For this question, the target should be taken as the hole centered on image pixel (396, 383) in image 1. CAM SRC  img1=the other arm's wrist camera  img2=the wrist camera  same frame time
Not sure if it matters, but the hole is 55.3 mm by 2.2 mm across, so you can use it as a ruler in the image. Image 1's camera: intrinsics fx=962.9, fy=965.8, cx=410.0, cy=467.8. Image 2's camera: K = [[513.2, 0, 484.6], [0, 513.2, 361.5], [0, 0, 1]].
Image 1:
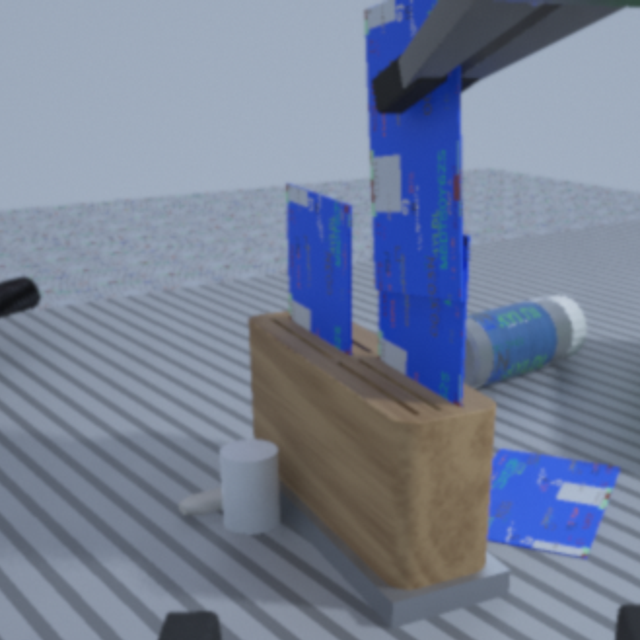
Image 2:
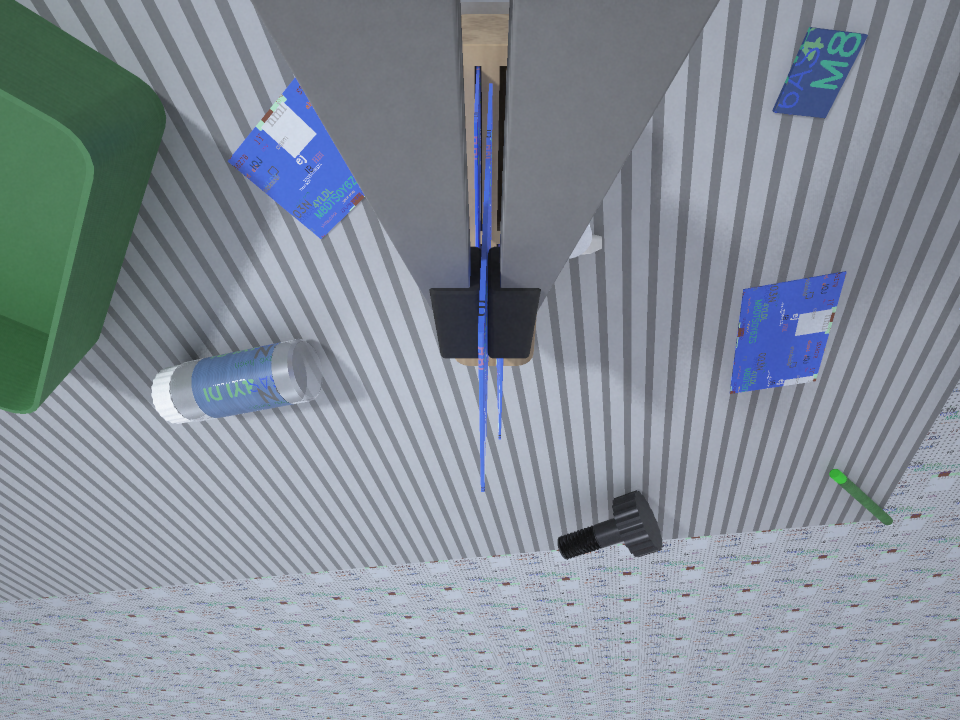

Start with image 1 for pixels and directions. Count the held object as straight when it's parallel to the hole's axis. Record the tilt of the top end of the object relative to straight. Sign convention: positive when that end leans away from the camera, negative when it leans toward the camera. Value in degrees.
8°
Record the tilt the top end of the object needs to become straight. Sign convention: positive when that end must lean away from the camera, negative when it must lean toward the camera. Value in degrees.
-8°
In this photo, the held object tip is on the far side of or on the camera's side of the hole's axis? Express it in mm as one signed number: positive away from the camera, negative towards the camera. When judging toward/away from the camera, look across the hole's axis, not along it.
-1.6
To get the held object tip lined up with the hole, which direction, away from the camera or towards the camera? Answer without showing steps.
away
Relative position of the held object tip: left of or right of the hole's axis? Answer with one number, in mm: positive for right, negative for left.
+5.6
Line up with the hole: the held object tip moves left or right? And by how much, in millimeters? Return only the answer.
5.6 mm left
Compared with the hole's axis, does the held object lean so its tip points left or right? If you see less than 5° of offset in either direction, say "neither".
neither
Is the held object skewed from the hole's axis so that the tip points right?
yes
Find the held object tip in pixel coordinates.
(416, 295)
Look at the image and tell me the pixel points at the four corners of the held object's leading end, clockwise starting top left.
(376, 290), (379, 290), (461, 302), (458, 302)
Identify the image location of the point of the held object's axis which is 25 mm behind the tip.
(413, 212)
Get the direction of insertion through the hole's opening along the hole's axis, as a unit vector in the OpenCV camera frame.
[-0.03, 0.91, 0.41]
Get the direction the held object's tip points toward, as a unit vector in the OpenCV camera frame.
[0.03, 0.96, 0.27]
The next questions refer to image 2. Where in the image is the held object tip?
(490, 179)
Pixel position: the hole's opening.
(501, 157)
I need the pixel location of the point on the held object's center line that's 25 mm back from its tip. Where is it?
(488, 231)
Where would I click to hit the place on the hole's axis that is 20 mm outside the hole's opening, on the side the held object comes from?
(502, 180)
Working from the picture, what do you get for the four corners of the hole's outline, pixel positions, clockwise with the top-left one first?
(499, 66), (506, 66), (502, 230), (496, 230)
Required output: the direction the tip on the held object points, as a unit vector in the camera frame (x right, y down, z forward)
[0.02, -0.77, 0.63]
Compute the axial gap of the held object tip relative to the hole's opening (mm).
29.4
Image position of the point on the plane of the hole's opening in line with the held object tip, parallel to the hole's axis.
(489, 144)
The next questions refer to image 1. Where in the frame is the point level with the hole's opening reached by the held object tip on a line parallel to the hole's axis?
(413, 385)
